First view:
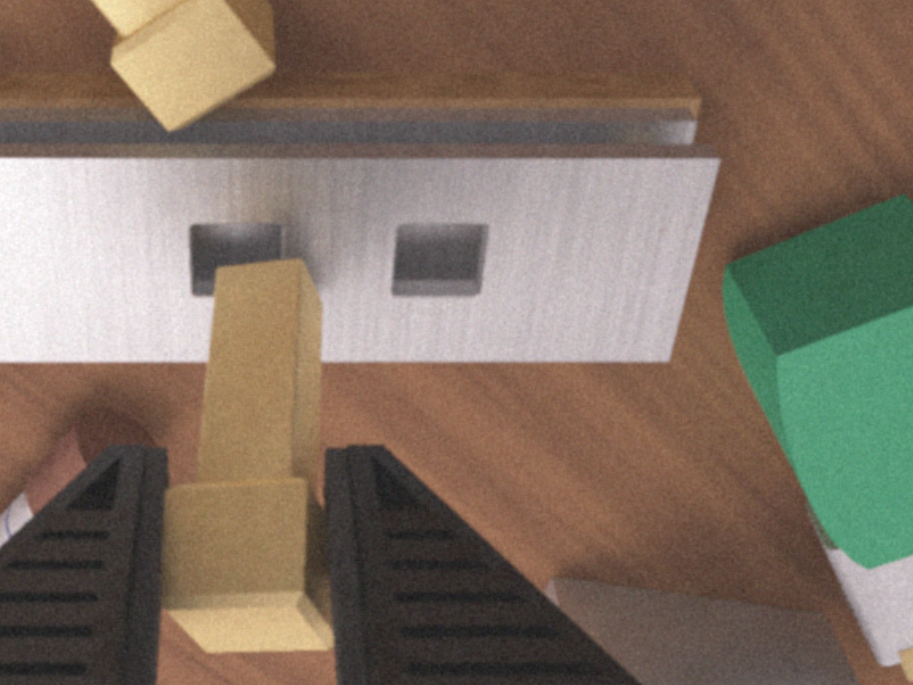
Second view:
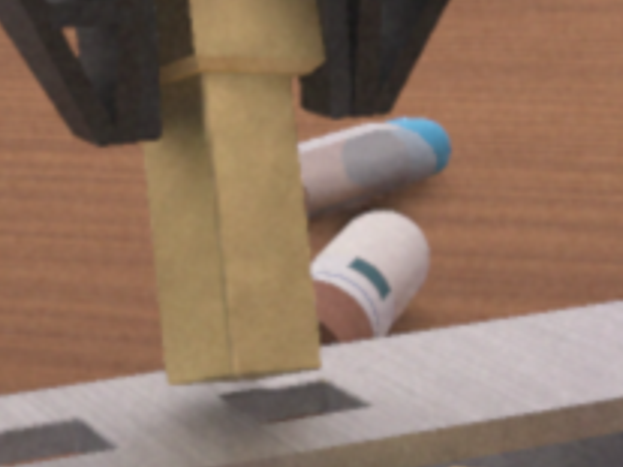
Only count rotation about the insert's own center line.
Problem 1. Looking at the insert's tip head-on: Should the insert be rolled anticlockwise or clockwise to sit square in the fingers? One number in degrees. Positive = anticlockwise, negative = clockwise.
+17

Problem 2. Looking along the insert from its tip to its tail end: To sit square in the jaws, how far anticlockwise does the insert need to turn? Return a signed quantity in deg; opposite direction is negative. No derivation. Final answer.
+17

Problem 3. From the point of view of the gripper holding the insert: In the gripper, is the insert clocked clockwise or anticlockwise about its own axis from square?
anticlockwise

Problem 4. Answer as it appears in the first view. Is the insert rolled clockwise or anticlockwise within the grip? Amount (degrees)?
anticlockwise, 17°
